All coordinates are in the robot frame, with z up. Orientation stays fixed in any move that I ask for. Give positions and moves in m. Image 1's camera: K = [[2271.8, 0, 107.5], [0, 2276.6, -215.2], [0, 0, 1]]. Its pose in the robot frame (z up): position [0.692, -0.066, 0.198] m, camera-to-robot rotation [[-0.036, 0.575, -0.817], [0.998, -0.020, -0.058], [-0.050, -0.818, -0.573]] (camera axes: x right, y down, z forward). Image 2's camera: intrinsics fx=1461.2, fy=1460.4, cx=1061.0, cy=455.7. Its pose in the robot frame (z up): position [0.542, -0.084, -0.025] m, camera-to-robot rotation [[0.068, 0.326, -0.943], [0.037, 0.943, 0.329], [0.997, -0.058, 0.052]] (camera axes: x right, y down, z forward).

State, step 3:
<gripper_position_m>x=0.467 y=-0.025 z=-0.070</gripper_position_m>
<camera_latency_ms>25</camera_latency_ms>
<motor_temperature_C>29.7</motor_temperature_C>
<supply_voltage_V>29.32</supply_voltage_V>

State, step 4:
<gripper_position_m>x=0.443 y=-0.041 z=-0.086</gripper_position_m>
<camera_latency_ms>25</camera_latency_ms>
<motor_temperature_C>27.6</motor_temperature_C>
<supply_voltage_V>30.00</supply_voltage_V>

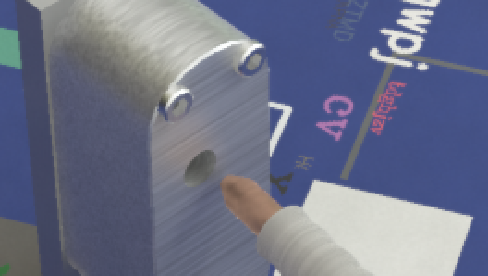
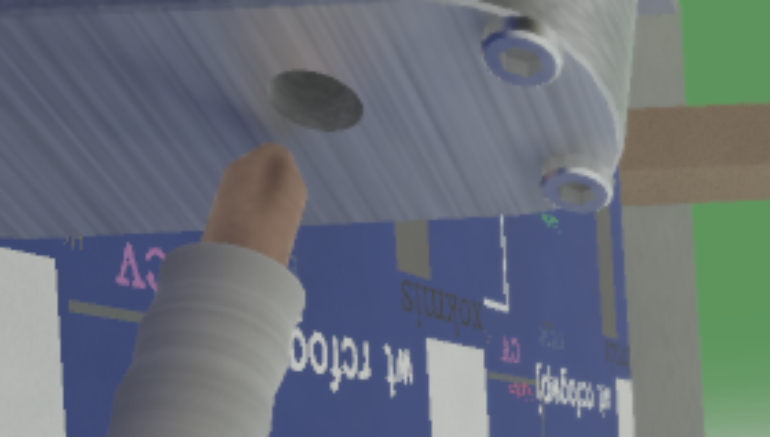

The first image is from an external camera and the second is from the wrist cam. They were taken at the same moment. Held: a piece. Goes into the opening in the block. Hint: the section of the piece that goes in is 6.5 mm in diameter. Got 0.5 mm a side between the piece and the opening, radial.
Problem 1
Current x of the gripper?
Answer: 0.443
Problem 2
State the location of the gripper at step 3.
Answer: x=0.467 y=-0.025 z=-0.070
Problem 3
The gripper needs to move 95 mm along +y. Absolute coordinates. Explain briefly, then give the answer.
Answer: Now at x=0.443 y=-0.041 z=-0.086
Move by x=0.000 y=0.095 z=0.000
x: 0.443 + 0.000 = 0.443
y: -0.041 + 0.095 = 0.054
z: -0.086 + 0.000 = -0.086
So: x=0.443 y=0.054 z=-0.086
